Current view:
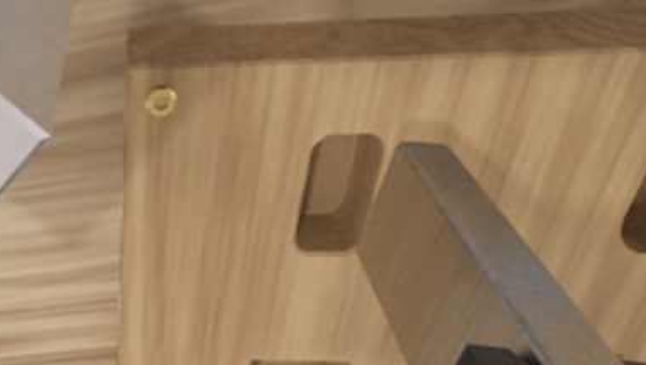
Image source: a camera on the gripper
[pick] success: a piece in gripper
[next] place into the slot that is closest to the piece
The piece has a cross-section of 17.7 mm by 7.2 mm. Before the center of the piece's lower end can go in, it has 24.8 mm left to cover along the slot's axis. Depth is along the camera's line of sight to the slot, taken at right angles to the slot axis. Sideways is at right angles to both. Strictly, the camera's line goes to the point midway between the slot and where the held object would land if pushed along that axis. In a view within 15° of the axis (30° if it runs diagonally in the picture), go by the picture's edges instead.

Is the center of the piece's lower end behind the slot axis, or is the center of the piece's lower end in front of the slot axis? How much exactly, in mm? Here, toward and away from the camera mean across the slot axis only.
in front, 8.8 mm
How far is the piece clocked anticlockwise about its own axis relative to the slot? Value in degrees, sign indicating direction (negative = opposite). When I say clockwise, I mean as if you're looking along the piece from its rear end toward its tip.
-7
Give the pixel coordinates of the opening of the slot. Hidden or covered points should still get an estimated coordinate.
(338, 197)
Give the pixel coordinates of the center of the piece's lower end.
(399, 201)
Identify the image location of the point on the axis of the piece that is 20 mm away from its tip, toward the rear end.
(443, 274)
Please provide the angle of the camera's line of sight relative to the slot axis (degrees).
30°
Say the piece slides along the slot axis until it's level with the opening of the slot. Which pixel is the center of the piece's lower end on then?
(359, 133)
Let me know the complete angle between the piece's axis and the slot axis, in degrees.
0°
